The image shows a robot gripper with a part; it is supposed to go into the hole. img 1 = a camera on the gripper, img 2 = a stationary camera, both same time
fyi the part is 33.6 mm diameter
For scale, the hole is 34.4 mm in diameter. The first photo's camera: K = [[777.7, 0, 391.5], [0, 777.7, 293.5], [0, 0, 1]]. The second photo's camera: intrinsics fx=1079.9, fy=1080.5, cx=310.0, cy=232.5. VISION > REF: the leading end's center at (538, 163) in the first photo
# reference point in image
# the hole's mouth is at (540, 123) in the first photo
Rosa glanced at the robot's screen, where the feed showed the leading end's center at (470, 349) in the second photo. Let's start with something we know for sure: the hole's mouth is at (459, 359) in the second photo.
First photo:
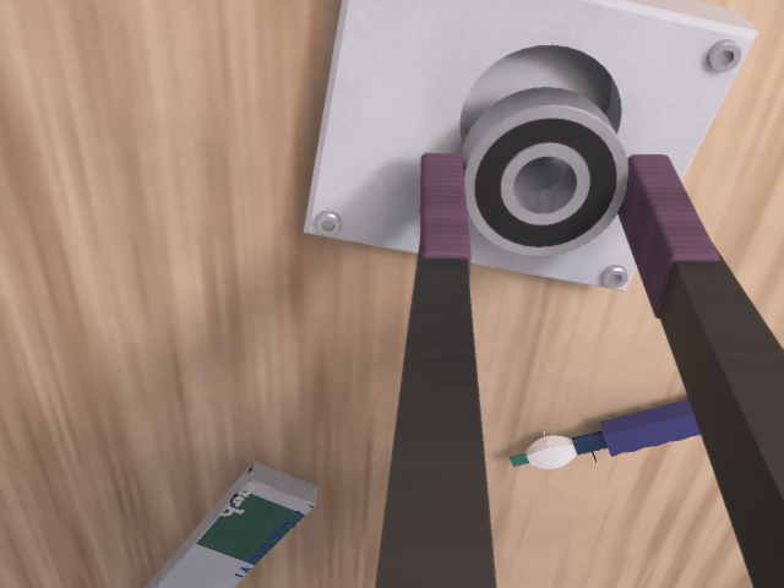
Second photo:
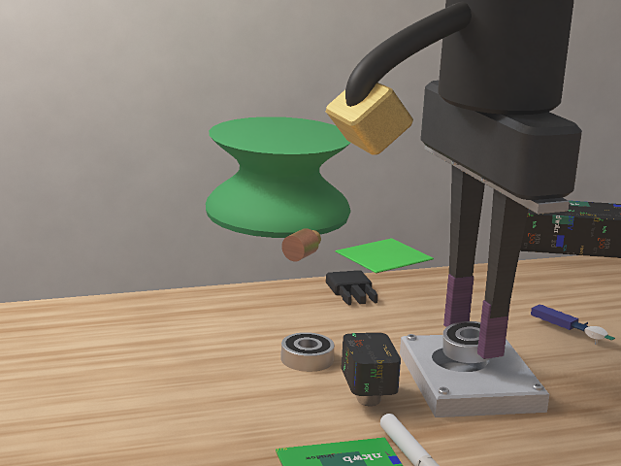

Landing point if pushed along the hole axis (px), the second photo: (469, 357)
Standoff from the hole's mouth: 5.8 mm
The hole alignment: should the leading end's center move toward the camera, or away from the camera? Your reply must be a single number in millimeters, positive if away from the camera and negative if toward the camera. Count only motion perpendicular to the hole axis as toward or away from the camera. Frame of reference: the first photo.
-6.2
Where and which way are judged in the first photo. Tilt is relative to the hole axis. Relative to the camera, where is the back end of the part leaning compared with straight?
Toward the camera
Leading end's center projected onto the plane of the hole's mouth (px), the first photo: (535, 150)
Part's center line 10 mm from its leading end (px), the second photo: (470, 335)
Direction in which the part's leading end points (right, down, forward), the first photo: [0.04, -0.54, 0.84]
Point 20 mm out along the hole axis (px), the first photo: (552, 170)
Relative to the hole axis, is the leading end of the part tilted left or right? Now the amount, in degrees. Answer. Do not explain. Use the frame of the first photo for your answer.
1.6 degrees left
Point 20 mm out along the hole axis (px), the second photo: (462, 329)
